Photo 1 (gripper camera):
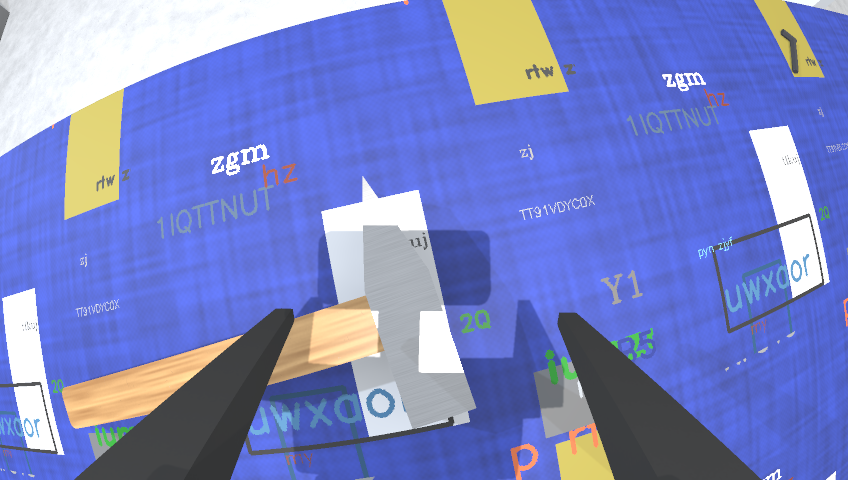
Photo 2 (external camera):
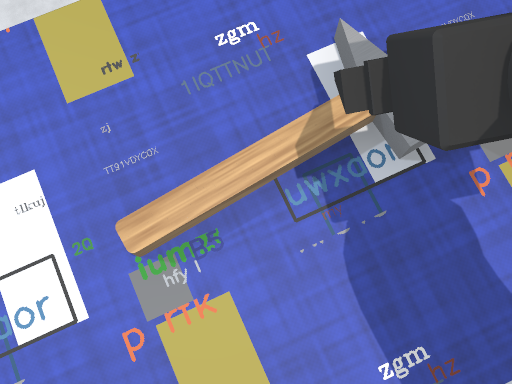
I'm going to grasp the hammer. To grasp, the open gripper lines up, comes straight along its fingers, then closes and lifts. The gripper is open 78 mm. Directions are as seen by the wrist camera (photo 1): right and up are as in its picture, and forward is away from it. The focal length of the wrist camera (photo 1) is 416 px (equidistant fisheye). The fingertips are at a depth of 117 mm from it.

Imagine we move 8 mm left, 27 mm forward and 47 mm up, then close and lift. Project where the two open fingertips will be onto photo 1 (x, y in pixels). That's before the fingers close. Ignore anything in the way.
(294, 170) and (512, 172)

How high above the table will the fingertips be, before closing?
29 mm

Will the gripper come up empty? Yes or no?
Yes

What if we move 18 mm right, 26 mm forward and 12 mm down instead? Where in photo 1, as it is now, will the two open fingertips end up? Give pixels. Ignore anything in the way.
(367, 336) and (581, 335)

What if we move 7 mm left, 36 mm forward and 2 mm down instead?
(305, 301) and (511, 305)
